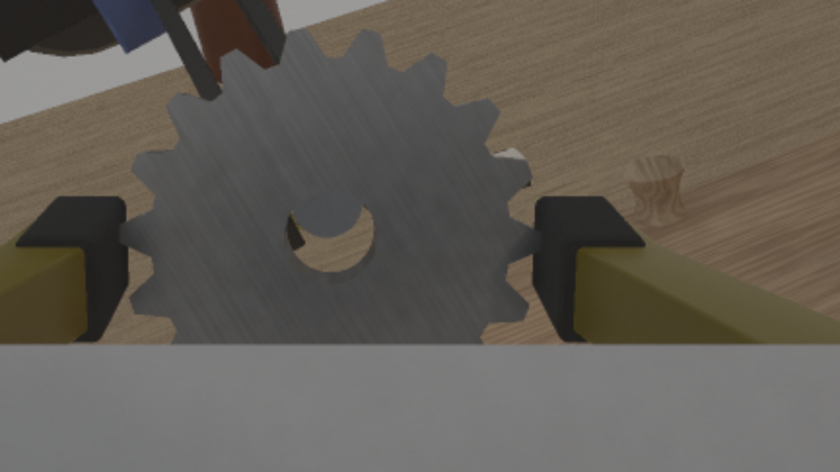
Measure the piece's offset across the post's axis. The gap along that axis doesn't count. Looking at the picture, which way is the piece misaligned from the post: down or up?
Down
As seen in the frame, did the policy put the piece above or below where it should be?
Below
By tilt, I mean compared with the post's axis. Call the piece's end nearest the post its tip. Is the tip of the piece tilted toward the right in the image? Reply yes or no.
yes
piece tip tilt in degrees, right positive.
4
